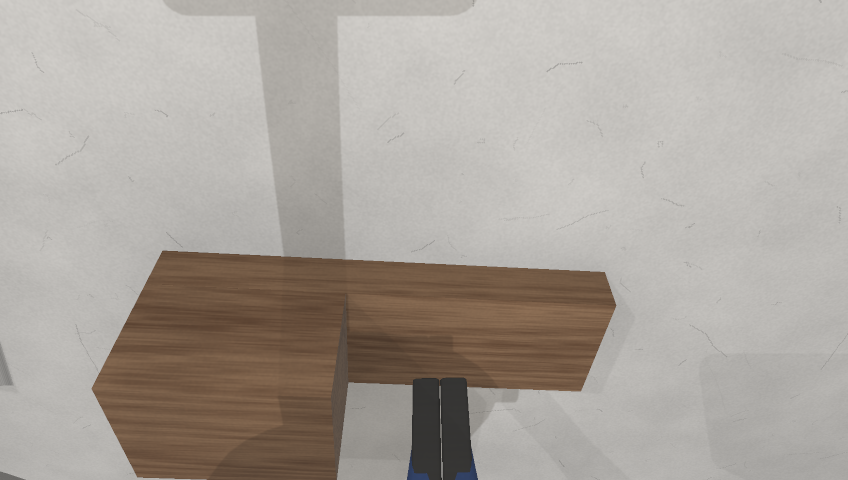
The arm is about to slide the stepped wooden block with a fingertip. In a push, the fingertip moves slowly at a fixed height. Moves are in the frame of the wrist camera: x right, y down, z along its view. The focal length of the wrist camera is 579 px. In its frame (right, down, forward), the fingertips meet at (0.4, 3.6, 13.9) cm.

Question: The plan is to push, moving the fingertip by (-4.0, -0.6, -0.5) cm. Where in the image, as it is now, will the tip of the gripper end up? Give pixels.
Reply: (267, 369)

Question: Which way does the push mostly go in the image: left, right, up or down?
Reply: left

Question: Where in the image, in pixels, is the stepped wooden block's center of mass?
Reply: (316, 353)

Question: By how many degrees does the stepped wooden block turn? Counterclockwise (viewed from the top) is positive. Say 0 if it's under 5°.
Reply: 9

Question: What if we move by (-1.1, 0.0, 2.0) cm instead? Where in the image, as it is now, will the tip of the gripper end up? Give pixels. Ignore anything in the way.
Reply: (399, 370)

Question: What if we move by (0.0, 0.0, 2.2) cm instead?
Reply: (437, 369)

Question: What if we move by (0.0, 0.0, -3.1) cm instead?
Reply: (444, 432)

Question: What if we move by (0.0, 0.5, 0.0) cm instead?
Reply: (439, 408)
